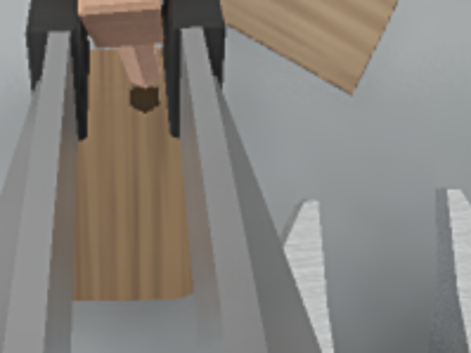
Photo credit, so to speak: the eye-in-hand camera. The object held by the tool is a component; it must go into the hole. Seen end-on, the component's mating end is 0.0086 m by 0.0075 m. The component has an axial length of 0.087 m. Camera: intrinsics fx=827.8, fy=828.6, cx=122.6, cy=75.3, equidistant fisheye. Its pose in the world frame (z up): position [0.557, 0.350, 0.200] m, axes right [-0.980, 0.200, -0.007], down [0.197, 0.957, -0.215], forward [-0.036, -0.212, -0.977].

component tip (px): (144, 71)
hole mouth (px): (144, 96)
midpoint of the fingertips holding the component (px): (124, 5)
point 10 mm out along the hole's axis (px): (145, 89)
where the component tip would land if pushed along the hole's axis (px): (143, 90)
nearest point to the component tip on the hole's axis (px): (146, 78)
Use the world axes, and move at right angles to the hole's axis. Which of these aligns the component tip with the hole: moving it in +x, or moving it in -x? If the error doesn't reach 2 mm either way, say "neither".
neither
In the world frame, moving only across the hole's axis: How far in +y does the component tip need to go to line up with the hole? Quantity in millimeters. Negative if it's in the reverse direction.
1.8
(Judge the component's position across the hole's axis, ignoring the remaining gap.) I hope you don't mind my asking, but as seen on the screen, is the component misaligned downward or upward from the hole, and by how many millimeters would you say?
Upward, 1.8 mm
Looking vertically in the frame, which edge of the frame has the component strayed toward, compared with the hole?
The top edge
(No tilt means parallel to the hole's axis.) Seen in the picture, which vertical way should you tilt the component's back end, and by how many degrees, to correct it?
Up, 3°
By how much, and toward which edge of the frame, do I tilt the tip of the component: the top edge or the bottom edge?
3° toward the bottom edge
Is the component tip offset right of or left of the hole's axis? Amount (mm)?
left, 0.5 mm
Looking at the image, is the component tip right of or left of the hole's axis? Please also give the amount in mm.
left, 0.5 mm
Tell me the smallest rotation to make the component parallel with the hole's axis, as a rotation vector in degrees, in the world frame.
[2, -4, 0]
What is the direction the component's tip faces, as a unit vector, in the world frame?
[-0.08, -0.04, -1.00]
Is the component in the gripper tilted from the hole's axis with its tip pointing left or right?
right
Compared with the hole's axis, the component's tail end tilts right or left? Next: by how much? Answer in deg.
left, 4°
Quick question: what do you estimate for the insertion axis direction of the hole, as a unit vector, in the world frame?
[0.00, 0.00, -1.00]
